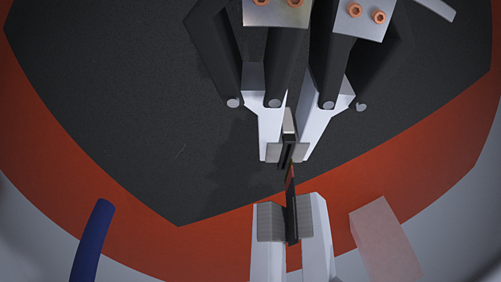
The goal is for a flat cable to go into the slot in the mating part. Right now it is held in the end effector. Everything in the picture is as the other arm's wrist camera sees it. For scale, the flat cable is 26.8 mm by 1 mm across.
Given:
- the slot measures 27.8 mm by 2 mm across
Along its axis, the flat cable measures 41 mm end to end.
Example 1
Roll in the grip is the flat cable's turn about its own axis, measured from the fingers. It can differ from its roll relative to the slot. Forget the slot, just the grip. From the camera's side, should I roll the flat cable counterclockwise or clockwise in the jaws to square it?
counterclockwise
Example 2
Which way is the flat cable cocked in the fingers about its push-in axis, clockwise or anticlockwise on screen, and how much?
clockwise, 32°
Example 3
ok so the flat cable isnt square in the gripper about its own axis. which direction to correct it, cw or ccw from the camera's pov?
ccw
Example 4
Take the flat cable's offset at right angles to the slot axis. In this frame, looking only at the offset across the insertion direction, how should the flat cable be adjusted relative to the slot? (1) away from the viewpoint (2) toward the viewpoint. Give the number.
2
